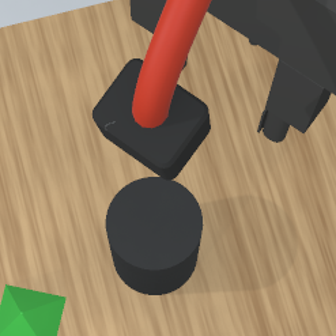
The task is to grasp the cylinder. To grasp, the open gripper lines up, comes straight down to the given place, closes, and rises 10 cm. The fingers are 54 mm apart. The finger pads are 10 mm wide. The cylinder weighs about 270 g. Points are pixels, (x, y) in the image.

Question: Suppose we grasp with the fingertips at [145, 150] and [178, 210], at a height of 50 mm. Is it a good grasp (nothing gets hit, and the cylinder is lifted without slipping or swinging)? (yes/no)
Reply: no
